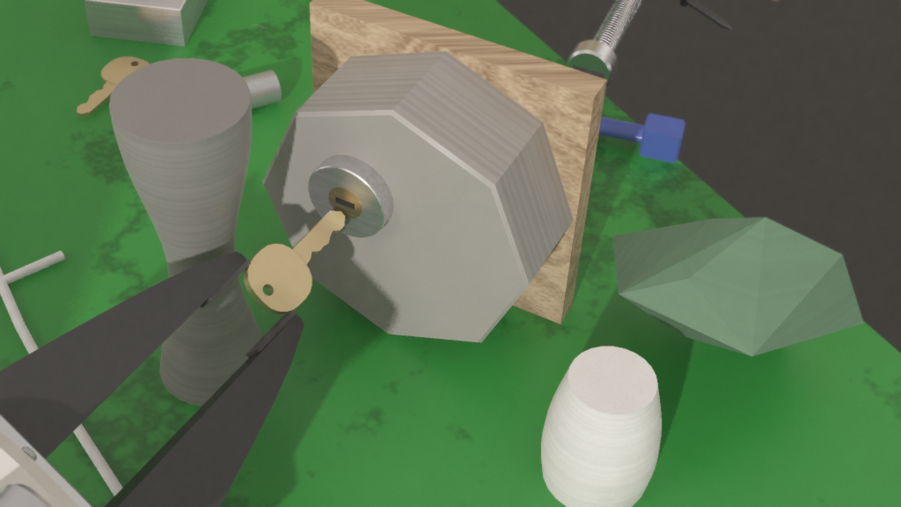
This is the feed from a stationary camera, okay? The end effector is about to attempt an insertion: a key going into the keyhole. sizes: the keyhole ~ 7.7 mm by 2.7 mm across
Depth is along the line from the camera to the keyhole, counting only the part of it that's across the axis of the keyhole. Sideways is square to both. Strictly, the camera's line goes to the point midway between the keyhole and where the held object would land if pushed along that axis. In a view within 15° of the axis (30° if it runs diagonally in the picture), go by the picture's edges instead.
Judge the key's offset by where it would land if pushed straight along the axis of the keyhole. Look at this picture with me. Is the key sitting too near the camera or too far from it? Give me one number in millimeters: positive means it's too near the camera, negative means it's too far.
-3.0 mm
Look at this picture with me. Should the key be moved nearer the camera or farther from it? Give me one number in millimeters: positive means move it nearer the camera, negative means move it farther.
+3.0 mm
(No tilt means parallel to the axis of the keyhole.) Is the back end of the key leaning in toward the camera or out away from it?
away
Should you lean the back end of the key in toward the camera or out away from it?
toward
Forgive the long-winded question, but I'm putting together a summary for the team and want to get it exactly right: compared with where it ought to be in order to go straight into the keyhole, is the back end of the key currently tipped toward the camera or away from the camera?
Away
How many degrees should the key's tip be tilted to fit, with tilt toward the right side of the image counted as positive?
-3°
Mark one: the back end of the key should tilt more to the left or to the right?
right
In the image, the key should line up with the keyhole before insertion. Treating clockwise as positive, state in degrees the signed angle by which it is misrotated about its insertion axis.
+39°
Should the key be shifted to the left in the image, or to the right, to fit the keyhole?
It should be shifted to the left.
